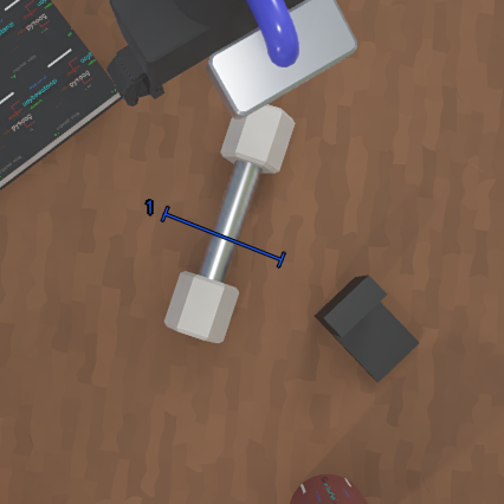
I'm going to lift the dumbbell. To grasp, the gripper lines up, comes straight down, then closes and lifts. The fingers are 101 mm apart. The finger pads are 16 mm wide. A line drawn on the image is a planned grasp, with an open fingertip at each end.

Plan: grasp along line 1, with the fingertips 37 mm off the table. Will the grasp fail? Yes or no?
Yes
